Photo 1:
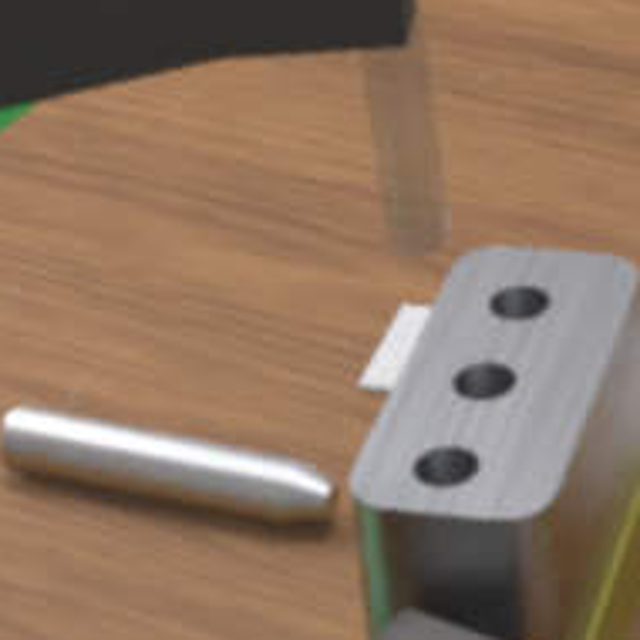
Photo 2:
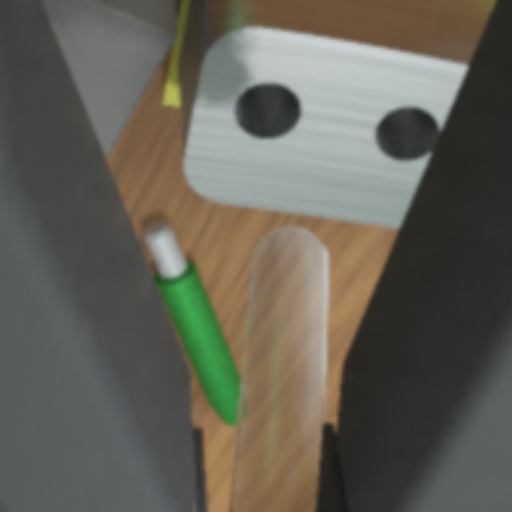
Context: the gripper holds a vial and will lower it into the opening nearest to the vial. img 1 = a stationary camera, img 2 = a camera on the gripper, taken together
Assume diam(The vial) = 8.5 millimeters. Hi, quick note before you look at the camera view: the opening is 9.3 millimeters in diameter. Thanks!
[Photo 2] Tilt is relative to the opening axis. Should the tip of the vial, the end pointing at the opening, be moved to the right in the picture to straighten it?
No
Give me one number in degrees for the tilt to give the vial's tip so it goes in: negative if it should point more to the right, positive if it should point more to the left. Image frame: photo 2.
+7°
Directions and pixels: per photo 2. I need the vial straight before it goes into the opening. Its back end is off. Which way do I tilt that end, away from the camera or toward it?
Away from the camera.
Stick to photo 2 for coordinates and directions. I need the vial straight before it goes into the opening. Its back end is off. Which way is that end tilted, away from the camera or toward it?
Toward the camera.
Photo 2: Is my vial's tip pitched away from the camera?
Yes.
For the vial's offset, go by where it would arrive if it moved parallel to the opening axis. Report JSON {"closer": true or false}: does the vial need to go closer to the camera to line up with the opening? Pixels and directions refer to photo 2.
{"closer": false}
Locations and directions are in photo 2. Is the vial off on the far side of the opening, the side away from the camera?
No
